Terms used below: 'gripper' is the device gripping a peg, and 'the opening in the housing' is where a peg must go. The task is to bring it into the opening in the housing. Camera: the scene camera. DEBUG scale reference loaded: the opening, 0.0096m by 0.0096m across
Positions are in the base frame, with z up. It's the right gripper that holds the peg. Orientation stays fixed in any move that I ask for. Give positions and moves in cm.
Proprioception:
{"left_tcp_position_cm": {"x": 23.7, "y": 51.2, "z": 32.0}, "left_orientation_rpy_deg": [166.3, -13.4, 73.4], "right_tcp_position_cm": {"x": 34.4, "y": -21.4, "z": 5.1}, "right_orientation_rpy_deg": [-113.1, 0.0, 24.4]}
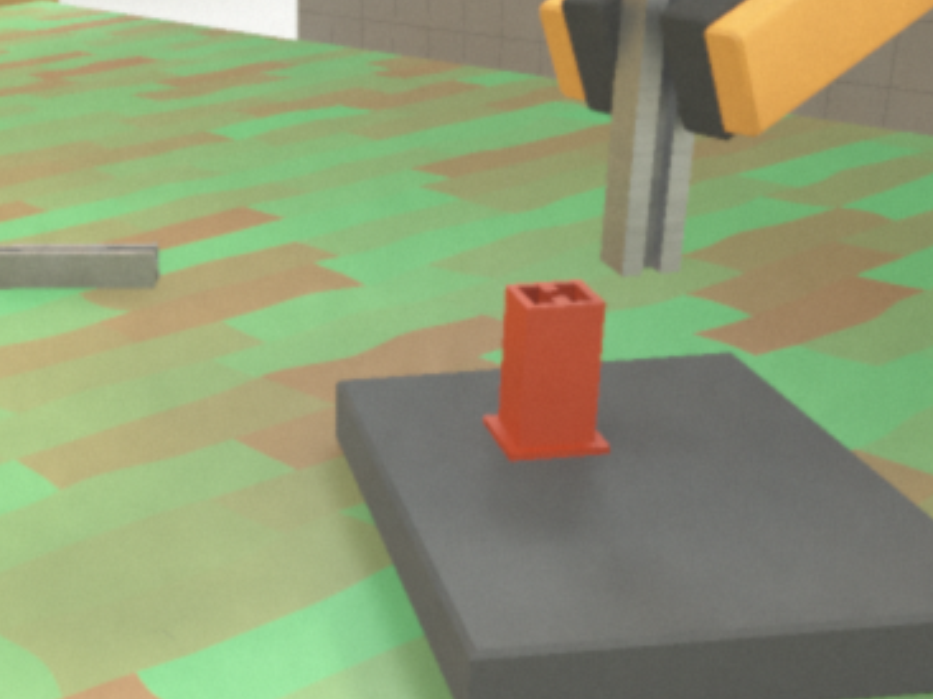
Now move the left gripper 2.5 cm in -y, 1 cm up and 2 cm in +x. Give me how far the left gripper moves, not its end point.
{"x": 2.0, "y": -2.5, "z": 1.0}
